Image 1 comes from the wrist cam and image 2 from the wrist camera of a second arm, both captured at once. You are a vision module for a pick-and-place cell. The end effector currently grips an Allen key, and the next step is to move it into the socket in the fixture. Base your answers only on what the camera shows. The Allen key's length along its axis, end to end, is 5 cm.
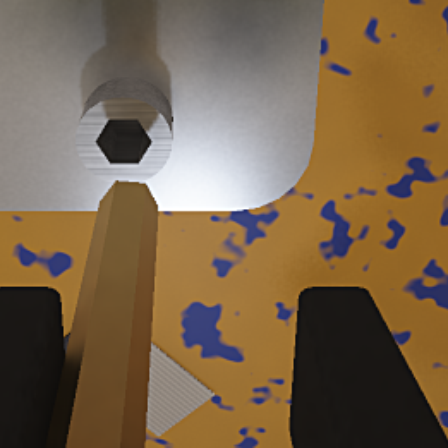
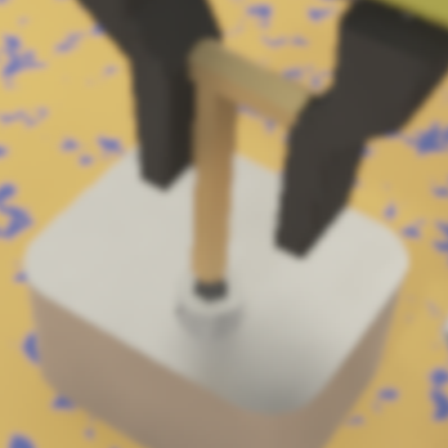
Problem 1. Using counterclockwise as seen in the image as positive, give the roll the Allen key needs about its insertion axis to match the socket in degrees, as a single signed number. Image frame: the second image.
5

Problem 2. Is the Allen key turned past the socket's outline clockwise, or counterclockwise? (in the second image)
clockwise

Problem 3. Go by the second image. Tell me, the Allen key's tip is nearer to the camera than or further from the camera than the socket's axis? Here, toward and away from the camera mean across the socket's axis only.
Nearer

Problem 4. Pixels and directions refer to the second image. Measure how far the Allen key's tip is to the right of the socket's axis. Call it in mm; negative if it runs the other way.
-1

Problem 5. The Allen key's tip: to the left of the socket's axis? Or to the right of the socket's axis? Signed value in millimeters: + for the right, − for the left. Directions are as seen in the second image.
-1
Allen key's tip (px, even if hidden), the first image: [129, 202]
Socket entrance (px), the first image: [123, 141]
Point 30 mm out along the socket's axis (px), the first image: [94, 297]
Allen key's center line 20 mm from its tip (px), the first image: [112, 323]
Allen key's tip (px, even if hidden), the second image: [209, 269]
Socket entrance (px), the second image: [210, 288]
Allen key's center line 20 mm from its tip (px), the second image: [213, 190]
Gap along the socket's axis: 9 mm
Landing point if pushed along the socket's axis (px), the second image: [207, 302]
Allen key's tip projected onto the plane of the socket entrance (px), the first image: [134, 164]
